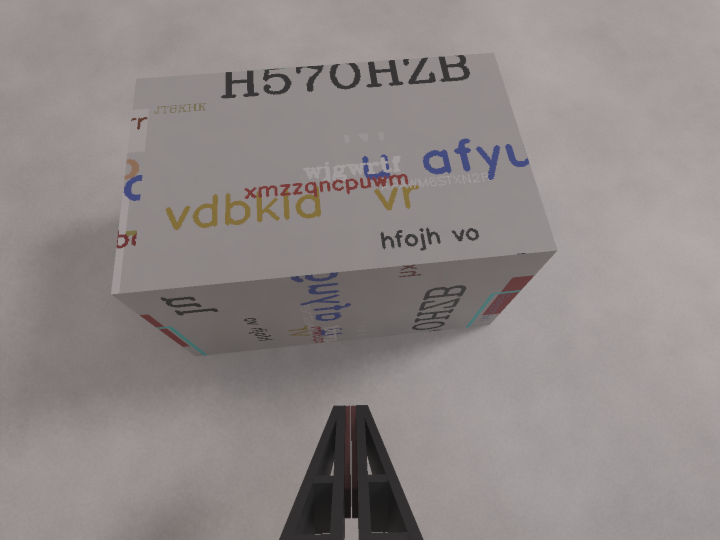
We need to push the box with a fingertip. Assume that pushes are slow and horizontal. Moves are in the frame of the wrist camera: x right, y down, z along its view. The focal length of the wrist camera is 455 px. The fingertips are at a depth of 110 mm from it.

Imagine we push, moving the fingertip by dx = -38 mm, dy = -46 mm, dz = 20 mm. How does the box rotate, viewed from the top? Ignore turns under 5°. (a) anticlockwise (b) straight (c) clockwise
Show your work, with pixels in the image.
The push goes from [350, 418] to [217, 235].
In the image, it goes mostly up.
The center of mass is at [333, 216]. Projected to the push's height, it's at [330, 182].
The push's line passes left of the center of mass.
Pushing up, left of the center of mass, turns it clockwise.
Answer: c

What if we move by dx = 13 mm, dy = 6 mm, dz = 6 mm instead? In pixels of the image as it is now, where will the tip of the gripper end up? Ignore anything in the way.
[403, 435]

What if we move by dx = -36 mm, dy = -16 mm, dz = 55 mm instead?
[253, 325]
